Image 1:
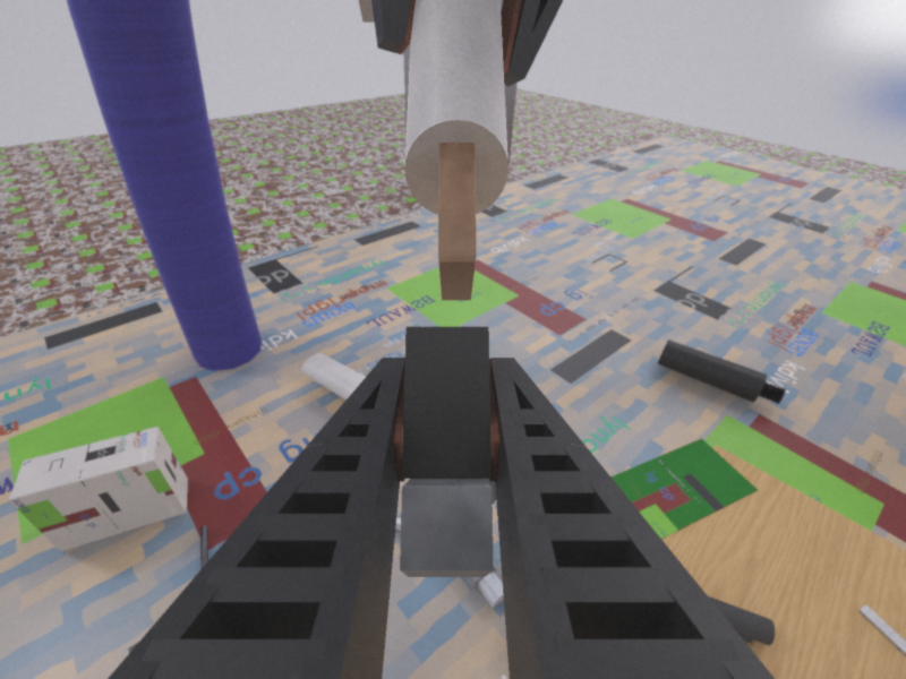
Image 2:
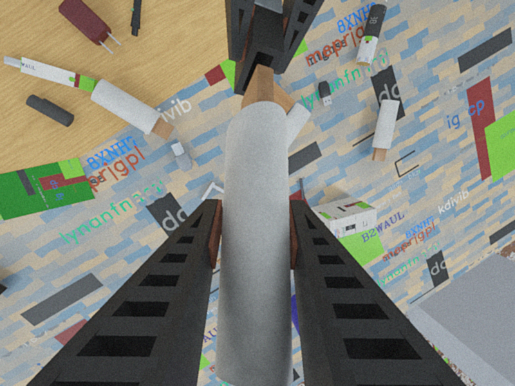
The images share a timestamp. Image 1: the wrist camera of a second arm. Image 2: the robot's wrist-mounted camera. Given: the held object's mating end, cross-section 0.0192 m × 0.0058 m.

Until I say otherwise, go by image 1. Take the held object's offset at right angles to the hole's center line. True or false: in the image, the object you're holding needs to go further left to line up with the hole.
True

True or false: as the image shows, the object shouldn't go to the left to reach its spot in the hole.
False

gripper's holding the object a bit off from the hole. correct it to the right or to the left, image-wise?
to the left

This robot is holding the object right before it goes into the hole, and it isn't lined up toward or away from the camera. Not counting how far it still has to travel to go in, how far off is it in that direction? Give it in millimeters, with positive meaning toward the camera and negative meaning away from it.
+3.8 mm

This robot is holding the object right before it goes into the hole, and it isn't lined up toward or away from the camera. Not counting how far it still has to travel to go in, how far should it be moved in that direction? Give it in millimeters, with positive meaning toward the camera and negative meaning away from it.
-3.8 mm
